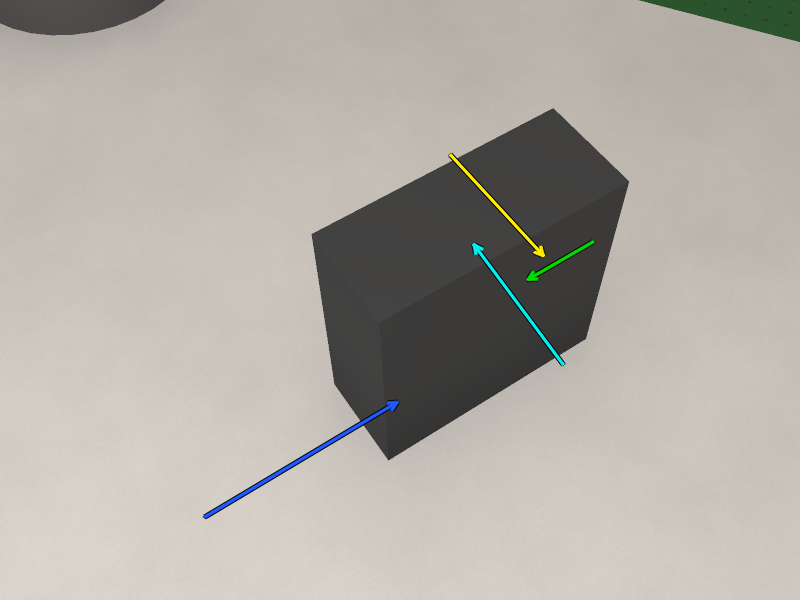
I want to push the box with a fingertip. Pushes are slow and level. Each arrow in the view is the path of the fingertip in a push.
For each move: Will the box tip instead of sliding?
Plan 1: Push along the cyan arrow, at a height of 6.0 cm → Yes
